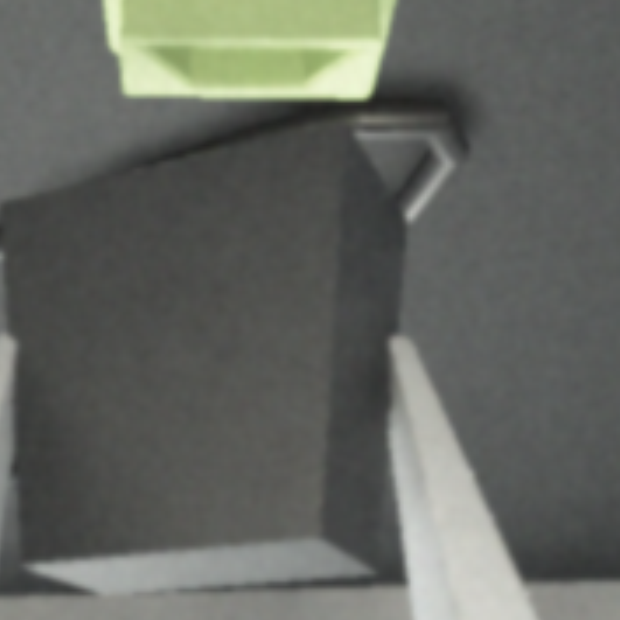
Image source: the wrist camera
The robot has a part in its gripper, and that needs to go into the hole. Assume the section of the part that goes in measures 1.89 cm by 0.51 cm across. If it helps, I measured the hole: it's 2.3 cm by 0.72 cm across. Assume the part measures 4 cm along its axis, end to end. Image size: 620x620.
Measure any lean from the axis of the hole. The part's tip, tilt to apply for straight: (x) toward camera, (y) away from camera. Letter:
x
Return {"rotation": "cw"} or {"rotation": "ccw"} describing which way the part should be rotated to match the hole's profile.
{"rotation": "cw"}
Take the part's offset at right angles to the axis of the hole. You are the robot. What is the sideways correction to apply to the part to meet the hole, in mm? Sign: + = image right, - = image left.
+5 mm
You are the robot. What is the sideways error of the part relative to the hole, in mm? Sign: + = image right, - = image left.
-5 mm
